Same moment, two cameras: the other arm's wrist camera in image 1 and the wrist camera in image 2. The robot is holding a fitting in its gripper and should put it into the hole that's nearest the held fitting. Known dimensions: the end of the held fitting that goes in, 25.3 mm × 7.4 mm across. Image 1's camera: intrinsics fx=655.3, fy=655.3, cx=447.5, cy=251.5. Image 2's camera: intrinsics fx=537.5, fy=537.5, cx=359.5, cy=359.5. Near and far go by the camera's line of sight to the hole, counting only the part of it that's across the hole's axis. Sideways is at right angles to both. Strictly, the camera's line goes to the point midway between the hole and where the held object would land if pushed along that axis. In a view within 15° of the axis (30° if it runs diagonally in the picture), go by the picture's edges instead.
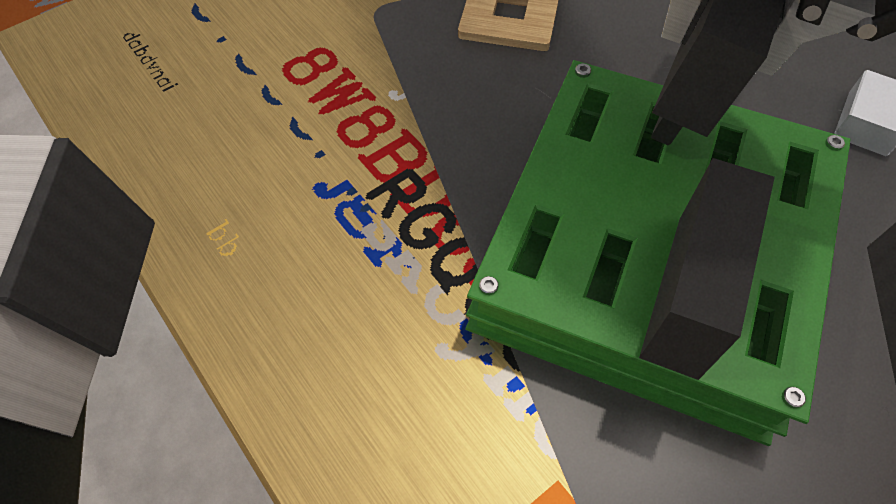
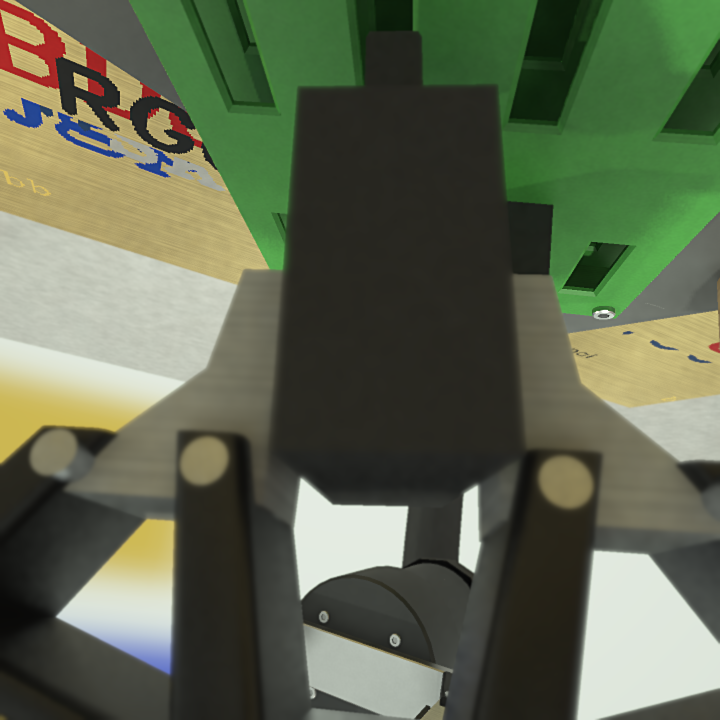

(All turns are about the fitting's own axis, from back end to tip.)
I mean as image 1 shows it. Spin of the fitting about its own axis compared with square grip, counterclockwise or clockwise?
Clockwise
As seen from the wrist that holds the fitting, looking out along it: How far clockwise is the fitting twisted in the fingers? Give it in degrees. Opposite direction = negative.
3
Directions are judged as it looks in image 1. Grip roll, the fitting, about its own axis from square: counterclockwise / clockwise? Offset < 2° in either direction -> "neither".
Clockwise
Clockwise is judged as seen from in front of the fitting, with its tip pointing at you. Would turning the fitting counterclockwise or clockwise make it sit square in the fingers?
Clockwise
